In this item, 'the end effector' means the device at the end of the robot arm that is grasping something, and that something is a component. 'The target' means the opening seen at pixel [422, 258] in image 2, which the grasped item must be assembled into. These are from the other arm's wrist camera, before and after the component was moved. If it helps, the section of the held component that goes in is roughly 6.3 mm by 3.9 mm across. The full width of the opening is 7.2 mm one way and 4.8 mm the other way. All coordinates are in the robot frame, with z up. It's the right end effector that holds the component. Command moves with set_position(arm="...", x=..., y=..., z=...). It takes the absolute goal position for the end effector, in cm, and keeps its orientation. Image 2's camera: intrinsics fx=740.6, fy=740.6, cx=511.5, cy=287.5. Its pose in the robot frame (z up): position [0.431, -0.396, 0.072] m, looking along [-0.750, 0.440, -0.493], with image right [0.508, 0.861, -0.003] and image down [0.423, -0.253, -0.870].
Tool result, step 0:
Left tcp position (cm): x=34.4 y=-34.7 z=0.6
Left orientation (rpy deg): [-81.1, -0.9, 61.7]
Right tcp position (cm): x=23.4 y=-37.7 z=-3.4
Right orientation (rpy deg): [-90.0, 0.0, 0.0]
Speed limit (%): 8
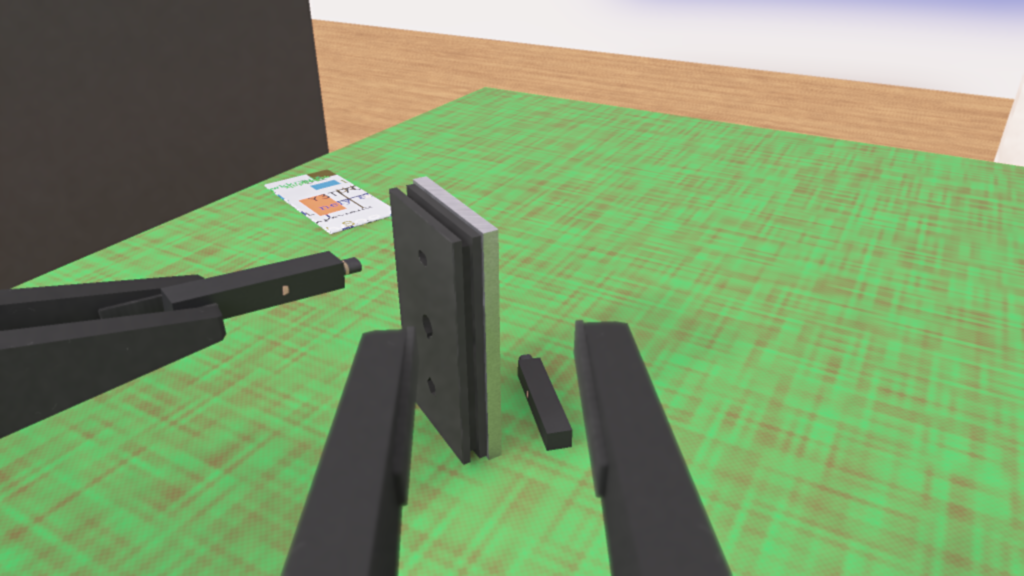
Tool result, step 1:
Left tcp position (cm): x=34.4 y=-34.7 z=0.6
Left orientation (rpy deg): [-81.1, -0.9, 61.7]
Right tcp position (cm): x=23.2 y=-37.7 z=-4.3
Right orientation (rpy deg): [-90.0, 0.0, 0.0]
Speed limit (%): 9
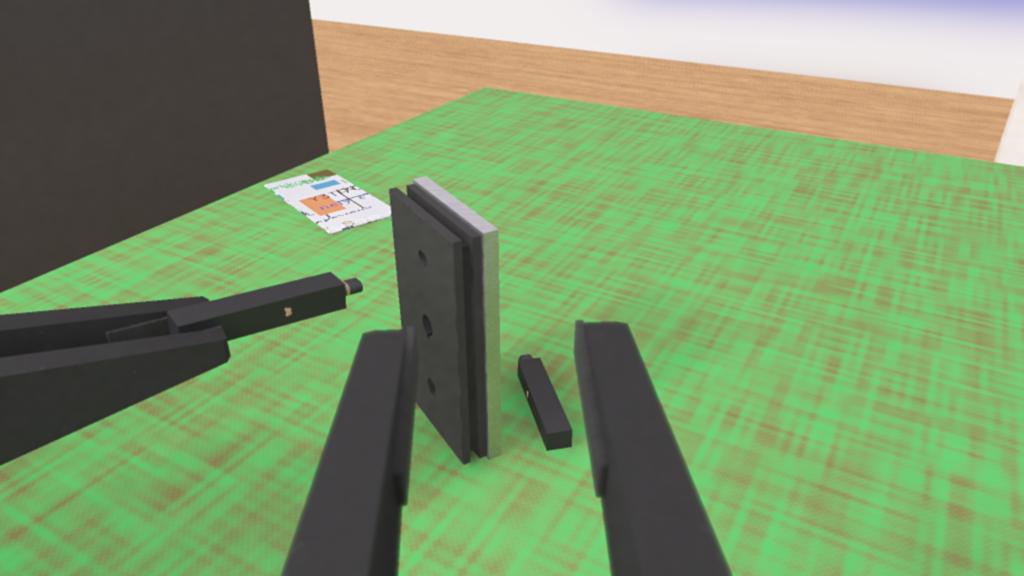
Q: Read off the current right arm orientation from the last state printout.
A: [-90.0, 0.0, 0.0]

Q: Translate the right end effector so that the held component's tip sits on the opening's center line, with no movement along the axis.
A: set_position(arm="right", x=22.2, y=-37.7, z=-4.5)
